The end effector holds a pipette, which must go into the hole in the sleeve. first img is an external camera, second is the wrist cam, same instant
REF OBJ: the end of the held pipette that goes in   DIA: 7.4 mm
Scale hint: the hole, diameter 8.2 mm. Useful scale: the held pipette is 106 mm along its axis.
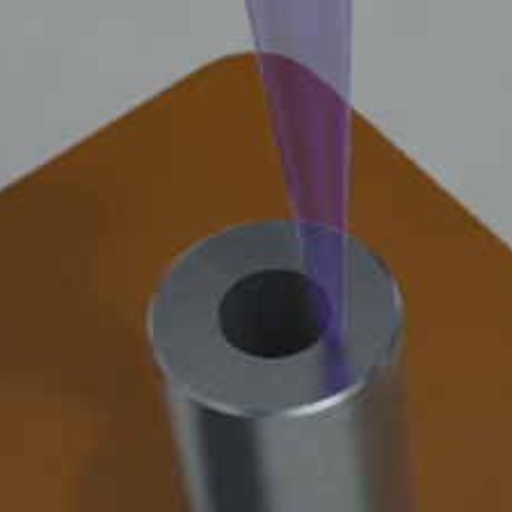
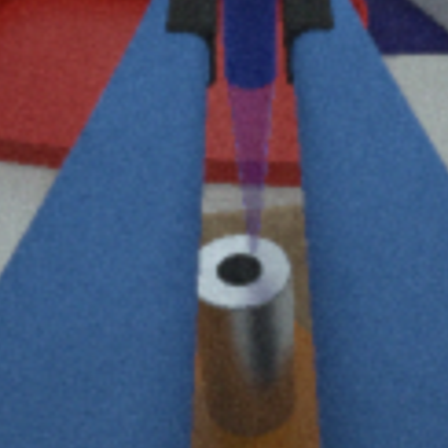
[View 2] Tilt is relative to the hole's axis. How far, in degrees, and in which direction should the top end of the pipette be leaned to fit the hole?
2° to the left
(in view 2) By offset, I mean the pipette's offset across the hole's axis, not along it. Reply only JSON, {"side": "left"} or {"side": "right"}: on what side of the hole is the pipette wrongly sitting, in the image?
{"side": "right"}
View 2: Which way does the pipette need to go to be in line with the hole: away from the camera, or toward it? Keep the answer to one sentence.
It needs to go toward the camera.
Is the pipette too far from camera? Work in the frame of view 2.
Yes
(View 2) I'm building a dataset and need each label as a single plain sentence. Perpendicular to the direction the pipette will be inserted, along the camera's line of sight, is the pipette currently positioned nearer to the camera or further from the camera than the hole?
It is positioned further from the camera.
